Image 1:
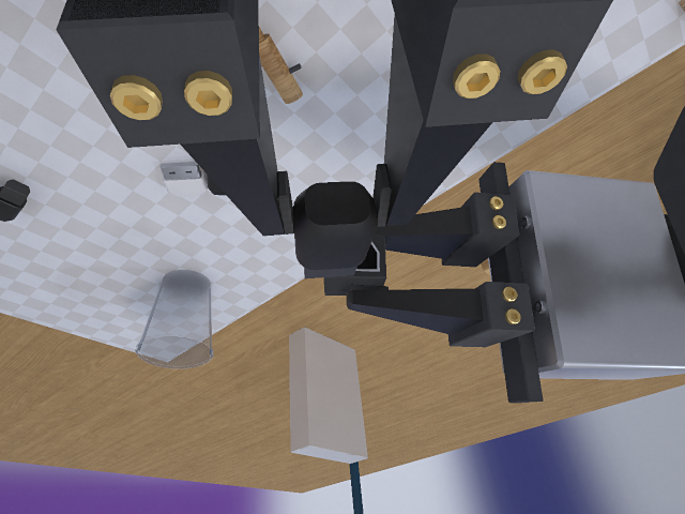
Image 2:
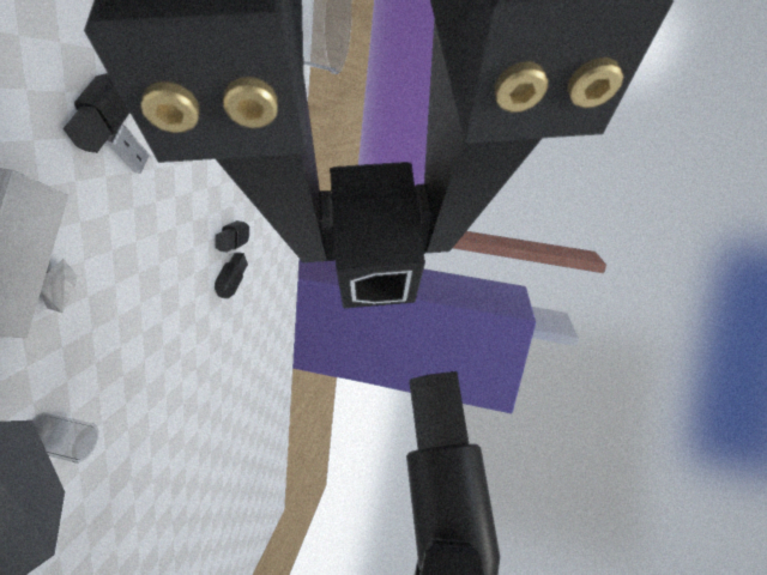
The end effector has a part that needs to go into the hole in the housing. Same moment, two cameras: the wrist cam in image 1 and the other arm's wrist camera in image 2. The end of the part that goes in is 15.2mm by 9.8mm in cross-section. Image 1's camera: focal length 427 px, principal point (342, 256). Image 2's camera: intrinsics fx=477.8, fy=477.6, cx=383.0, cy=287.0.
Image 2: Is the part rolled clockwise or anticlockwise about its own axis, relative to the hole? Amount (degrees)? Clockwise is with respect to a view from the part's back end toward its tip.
6 degrees anticlockwise
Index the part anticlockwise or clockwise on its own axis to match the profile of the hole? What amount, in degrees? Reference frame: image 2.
6 degrees clockwise
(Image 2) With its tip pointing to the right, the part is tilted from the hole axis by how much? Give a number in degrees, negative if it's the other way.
-1
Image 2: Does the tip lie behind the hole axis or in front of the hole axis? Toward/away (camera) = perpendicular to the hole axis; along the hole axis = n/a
Behind
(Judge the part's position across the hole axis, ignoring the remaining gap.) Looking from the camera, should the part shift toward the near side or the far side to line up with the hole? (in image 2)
Near side
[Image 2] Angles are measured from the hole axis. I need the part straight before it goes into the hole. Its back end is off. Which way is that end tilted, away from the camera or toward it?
Toward the camera.
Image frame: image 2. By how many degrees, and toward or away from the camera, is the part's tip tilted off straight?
4 degrees, away from the camera.
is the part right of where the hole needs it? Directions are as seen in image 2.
yes
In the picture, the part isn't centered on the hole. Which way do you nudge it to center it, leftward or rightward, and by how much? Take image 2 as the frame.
Leftward, 8.7 mm
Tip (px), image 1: (328, 262)
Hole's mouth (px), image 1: (354, 255)
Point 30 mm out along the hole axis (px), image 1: (359, 218)
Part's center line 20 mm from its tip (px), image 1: (332, 236)
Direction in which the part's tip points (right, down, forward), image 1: [-0.09, 0.35, 0.93]
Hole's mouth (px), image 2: (380, 289)
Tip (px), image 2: (432, 382)
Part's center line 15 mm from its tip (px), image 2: (442, 455)
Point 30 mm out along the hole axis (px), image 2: (394, 438)
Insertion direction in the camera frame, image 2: [-0.09, -0.93, 0.35]
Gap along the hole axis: 1.87 cm
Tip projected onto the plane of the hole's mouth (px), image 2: (421, 300)
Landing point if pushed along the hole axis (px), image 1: (328, 280)
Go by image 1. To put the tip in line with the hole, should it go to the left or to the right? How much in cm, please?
0.88 cm right
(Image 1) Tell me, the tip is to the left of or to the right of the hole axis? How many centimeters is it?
0.88 cm left
